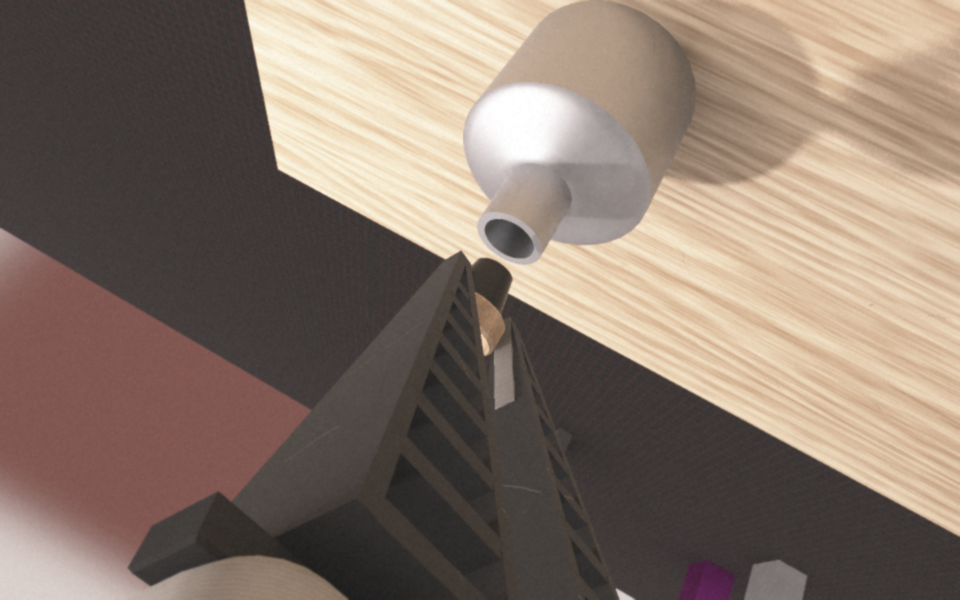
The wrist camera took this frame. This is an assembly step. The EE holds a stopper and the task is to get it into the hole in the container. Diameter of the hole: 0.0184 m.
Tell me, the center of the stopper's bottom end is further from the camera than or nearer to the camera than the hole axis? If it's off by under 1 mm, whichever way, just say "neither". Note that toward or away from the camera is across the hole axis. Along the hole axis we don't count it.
Nearer
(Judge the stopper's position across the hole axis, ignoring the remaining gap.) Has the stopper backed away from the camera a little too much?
No
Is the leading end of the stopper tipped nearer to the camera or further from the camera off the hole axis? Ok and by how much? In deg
Nearer, 2°
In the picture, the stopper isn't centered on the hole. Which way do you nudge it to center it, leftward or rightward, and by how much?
Leftward, 1.6 mm
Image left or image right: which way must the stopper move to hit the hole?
Image left
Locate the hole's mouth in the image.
(508, 239)
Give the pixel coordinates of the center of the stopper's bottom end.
(494, 271)
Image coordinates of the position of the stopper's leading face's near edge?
(499, 262)
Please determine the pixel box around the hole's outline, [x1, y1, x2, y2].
[484, 218, 533, 258]
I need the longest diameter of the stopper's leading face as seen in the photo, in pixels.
42 px
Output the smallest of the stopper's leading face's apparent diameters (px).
21 px
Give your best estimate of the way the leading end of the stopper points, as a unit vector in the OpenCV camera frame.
[0.47, -0.75, 0.46]
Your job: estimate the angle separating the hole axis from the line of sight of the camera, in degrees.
55°
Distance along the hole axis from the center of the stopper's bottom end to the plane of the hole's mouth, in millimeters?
15.8 mm
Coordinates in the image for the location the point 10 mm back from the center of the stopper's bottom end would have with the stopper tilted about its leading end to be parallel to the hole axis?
(479, 295)
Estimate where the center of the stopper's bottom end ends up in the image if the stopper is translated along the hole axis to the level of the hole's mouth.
(515, 237)
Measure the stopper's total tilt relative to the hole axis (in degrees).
2°
